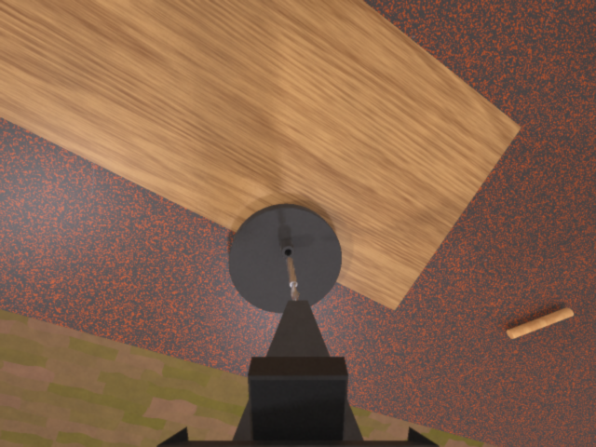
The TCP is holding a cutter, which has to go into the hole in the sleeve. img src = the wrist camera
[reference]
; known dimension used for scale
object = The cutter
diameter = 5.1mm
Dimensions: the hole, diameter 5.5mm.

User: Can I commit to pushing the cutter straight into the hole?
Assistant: Not yet. Tilt the cutter's rear end 3° right and 11° to the near side, pivoting on its leading end. Shift the cutter 0.7 mm right. Then push it straight in.
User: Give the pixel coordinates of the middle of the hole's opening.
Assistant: [288, 252]
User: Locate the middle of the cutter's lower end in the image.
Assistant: [289, 259]
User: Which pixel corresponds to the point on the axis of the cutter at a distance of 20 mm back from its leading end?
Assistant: [292, 276]
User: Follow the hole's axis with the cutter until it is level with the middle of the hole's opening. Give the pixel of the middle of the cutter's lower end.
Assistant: [287, 253]
